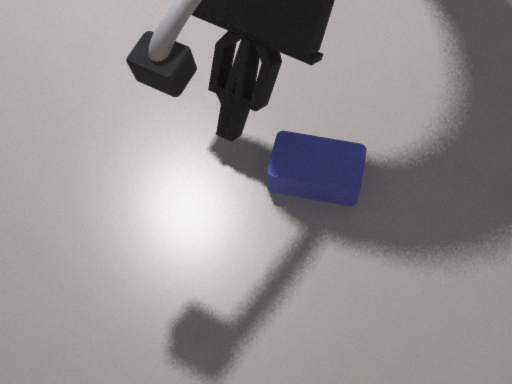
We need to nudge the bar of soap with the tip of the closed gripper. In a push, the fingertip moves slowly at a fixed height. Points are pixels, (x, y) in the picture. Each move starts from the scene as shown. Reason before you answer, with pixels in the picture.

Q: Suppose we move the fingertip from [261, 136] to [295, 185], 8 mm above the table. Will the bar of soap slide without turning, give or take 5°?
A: Center of mass: [316, 167]
Looking along the push, its line passes 24 mm right of the center of mass.
Pushing on the right turns it counterclockwise.
Answer: No.

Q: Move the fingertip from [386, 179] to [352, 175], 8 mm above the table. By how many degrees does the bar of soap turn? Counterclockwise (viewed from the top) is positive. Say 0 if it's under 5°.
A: Center of mass: [316, 167]
The line of the push goes through the center of mass.
That leaves almost no lever to turn it.
Answer: 0
